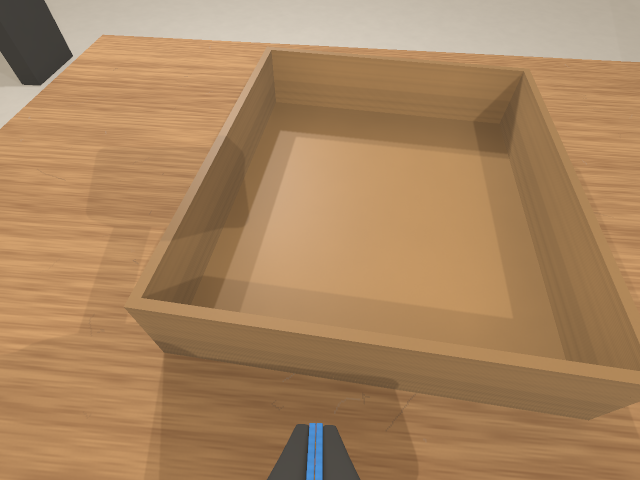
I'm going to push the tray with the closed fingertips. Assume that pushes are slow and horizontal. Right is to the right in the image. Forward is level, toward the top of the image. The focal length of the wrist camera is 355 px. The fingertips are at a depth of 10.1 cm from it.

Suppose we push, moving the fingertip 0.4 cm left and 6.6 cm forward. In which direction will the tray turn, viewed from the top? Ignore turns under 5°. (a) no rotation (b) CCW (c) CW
c

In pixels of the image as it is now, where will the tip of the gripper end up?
[306, 259]

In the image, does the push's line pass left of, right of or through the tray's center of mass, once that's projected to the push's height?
Left of it

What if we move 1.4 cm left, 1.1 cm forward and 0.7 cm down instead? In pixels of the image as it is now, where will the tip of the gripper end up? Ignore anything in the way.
[272, 410]

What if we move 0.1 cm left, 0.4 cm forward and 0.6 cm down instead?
[313, 435]

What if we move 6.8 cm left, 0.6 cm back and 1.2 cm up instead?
[36, 468]

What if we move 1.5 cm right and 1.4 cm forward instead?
[365, 397]

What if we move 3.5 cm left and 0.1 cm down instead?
[194, 448]
